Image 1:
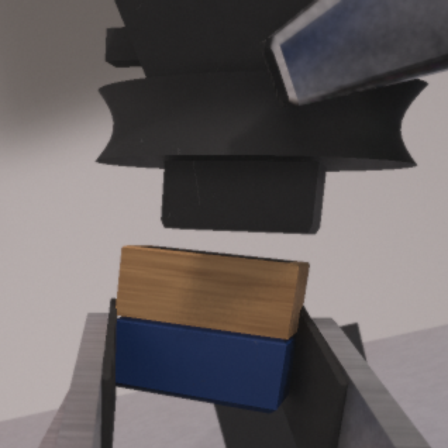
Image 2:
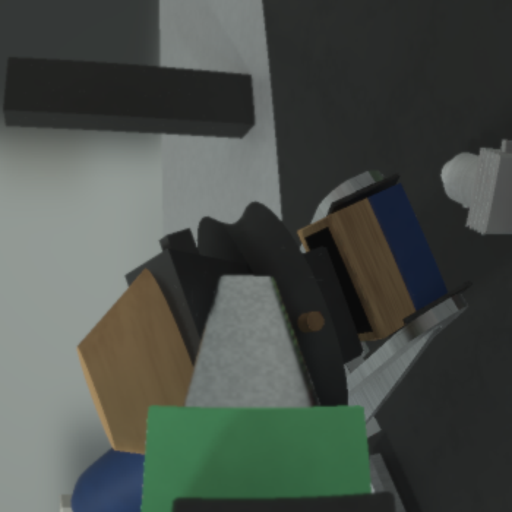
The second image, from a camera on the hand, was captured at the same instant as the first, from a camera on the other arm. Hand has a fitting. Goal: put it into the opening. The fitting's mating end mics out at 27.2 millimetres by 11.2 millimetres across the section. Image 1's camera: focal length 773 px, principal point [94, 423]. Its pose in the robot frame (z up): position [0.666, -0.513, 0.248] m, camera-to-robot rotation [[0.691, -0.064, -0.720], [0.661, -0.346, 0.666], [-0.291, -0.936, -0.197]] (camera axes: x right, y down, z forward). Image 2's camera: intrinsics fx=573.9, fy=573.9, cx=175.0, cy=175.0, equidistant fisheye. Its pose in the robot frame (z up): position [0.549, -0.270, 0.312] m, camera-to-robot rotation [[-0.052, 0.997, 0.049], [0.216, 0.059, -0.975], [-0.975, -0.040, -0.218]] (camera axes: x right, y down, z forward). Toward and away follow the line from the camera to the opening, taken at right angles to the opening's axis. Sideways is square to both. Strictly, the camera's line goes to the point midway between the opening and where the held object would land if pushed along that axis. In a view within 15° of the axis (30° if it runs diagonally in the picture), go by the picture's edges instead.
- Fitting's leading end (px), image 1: [239, 231]
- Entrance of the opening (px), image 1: [217, 253]
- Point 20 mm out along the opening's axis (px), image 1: [232, 140]
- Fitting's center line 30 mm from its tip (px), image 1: [254, 55]
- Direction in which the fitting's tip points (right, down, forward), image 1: [-0.04, 0.97, 0.23]
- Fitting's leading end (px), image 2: [332, 302]
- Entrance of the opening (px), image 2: [338, 283]
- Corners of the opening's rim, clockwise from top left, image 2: [304, 237], [328, 226], [373, 331], [346, 335]
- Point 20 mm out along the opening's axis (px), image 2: [273, 316]
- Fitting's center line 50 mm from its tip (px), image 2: [141, 382]
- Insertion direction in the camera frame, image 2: [0.87, -0.29, 0.40]
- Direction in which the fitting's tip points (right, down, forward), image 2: [0.89, -0.23, 0.40]
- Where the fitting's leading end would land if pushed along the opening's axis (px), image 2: [346, 295]
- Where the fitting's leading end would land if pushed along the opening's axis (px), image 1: [236, 255]
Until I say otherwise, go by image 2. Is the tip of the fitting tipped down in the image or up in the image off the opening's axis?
Down
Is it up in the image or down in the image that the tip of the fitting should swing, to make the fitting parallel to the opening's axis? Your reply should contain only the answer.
Up
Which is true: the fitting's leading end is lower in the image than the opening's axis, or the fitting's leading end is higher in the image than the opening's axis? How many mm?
Lower, 3 mm
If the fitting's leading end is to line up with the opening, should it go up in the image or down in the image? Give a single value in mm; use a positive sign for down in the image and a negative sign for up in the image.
-3
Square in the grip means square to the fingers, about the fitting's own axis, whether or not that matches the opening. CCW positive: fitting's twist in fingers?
-28°
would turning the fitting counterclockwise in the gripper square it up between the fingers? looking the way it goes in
yes
